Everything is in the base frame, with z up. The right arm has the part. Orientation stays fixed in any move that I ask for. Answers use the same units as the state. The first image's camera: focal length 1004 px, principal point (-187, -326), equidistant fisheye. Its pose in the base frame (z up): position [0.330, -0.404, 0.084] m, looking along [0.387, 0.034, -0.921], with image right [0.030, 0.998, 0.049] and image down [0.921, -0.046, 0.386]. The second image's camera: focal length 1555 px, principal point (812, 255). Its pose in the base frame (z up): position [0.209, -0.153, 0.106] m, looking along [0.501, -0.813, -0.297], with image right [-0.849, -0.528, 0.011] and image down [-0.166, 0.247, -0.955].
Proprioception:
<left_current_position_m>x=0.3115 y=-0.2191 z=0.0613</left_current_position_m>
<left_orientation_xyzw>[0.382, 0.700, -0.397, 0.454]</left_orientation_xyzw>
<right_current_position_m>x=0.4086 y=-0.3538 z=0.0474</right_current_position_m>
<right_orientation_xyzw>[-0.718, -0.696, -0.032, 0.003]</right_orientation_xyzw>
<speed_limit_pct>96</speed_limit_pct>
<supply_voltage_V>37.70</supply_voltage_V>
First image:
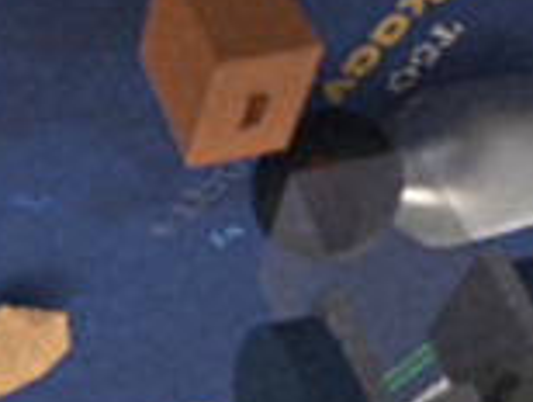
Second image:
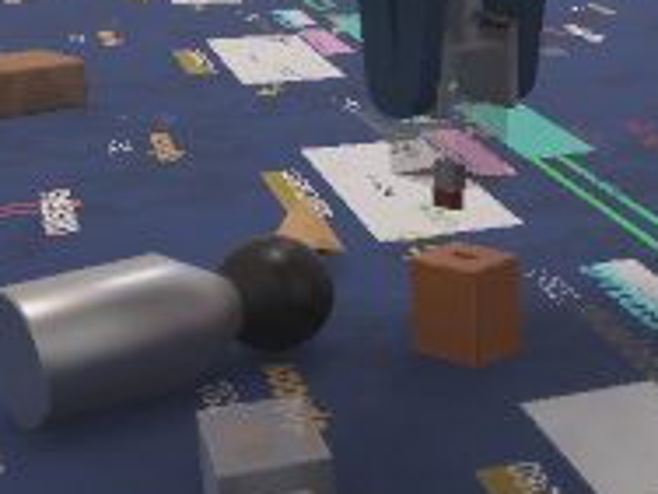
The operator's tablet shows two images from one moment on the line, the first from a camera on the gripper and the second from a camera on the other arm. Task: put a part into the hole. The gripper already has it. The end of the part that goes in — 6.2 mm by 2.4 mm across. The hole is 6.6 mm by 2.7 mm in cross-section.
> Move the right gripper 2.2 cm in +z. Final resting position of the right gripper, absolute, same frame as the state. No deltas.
x=0.4086 y=-0.3538 z=0.0694
